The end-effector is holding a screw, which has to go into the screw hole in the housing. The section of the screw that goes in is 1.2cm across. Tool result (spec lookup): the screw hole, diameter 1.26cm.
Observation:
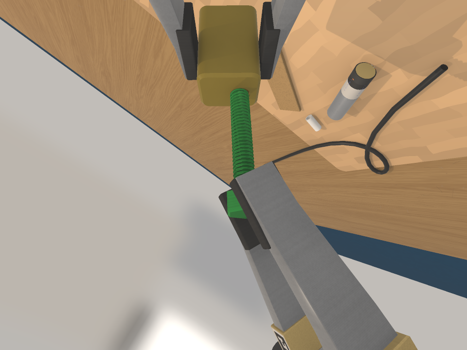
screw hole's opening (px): [240, 94]
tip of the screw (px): [239, 94]
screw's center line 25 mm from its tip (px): [241, 128]
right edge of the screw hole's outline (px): [250, 94]
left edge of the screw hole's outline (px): [230, 95]
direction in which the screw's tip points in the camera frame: [-0.04, -0.91, 0.40]
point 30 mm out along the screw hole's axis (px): [241, 137]
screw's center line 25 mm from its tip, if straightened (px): [240, 130]

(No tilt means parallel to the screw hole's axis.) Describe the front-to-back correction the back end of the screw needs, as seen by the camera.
Leaning away from the camera

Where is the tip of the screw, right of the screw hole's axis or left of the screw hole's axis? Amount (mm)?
0 mm

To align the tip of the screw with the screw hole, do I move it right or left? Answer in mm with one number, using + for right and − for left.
0
